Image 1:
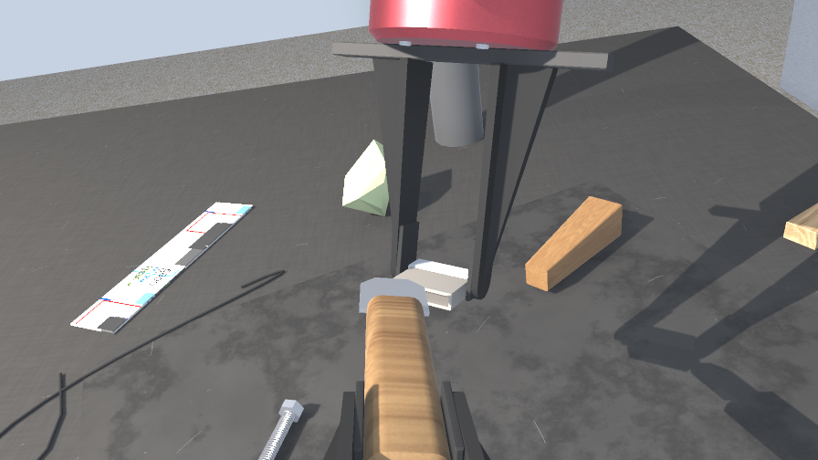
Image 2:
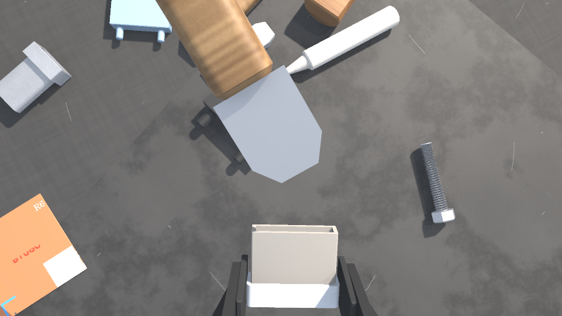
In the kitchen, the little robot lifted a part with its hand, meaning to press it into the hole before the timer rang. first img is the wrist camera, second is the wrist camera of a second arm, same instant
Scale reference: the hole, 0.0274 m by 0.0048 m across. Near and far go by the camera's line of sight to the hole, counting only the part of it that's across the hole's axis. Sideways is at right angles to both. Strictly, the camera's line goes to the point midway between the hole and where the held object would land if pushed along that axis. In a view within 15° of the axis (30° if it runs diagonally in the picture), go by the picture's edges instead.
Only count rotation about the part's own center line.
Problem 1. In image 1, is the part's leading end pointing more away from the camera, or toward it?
away
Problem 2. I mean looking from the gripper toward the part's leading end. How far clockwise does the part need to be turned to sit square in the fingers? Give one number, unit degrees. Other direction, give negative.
-3
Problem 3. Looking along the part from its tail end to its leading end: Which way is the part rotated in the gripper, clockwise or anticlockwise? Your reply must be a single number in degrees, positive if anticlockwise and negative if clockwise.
-3
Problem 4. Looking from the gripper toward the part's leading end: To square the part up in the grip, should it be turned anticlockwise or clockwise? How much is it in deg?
3° anticlockwise
